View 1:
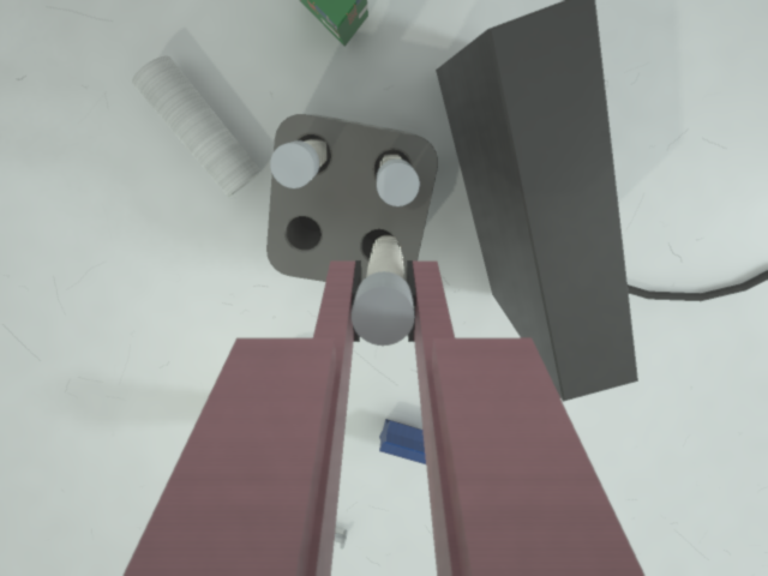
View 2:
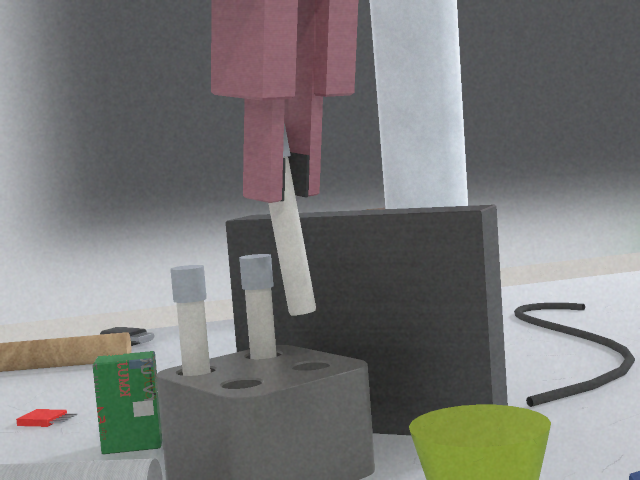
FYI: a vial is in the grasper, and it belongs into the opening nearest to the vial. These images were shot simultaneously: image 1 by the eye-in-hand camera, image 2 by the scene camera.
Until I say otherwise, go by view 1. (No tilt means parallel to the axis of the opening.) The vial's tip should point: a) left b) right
a

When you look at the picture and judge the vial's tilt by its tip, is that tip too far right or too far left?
The tip is too far right.

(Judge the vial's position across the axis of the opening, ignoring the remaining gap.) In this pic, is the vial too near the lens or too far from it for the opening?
Too near

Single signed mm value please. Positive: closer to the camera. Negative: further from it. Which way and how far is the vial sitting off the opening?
4.4

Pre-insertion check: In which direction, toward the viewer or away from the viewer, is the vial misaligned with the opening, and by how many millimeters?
Toward the viewer, 4.4 mm

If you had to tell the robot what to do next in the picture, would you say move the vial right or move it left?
I'd say move it left.

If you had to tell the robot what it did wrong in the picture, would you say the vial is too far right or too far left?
I'd say it's too far right.

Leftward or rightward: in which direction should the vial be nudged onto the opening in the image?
Leftward

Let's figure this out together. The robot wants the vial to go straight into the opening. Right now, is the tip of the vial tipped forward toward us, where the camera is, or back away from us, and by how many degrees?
Back away from us, 6 degrees.

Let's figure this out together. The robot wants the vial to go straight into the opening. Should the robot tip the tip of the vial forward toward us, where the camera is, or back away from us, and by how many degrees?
Forward toward us, 6 degrees.

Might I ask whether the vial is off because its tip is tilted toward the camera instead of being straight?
No
